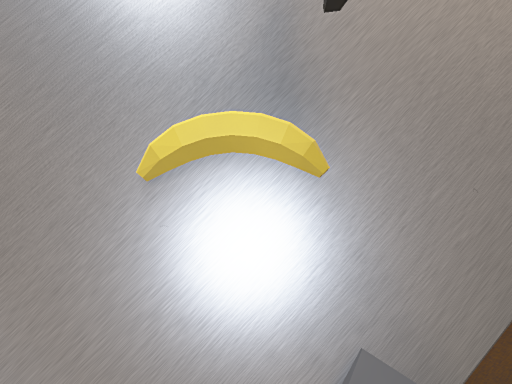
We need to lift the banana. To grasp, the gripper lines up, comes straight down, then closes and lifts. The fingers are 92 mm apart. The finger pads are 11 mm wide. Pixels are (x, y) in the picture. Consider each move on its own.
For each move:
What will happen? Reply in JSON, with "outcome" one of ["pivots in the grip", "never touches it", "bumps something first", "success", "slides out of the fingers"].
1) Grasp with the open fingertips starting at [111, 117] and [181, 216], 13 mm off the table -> {"outcome": "slides out of the fingers"}
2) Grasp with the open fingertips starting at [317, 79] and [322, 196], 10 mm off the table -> {"outcome": "slides out of the fingers"}
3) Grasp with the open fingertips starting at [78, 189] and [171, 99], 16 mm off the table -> {"outcome": "never touches it"}
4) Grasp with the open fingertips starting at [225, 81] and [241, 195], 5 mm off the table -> {"outcome": "success"}
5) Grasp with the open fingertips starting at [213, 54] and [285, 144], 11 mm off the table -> {"outcome": "bumps something first"}
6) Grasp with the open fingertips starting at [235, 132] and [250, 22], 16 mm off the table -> {"outcome": "bumps something first"}
